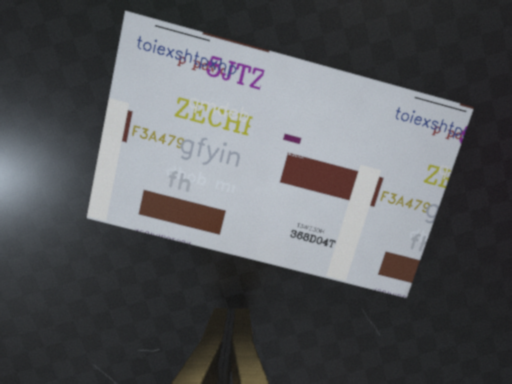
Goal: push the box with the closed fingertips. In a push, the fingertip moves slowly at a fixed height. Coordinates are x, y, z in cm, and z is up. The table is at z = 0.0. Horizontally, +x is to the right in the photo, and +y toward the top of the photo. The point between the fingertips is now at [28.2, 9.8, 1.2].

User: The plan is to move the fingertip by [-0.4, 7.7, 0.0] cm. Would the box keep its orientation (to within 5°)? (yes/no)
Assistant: no
